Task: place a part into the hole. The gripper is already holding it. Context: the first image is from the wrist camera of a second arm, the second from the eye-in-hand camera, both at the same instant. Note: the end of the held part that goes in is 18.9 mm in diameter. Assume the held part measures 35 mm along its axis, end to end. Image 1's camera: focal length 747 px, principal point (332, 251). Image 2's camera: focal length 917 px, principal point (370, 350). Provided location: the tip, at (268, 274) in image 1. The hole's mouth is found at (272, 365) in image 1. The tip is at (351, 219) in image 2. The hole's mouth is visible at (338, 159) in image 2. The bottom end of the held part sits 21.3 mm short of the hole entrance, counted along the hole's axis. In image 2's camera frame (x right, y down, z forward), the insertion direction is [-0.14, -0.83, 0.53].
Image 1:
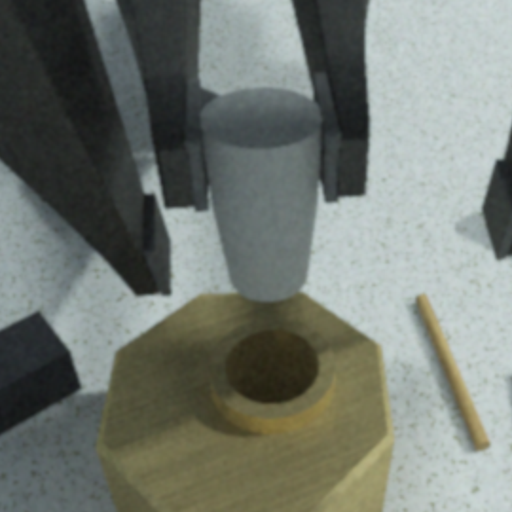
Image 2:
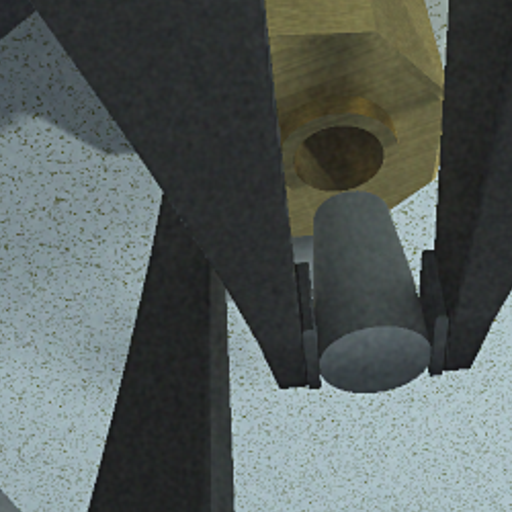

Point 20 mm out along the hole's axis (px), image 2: (351, 231)
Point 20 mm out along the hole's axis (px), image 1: (270, 298)

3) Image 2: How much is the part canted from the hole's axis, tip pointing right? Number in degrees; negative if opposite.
0
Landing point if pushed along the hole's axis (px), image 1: (271, 345)
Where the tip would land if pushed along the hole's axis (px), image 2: (338, 141)

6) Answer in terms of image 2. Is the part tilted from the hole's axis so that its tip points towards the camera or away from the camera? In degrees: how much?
3° away

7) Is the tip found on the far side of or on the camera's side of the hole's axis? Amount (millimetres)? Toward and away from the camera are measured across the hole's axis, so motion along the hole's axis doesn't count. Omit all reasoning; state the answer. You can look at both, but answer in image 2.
5 mm to the camera's side

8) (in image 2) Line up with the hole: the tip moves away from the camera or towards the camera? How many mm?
5 mm away
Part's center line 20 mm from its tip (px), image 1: (264, 189)

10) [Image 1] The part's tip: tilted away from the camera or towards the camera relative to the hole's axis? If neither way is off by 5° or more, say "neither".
neither

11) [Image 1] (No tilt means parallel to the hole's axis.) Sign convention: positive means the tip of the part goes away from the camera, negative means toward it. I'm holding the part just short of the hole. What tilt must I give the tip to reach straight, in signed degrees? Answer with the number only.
3

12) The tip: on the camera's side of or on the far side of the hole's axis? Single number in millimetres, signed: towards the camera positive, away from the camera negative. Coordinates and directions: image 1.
-5
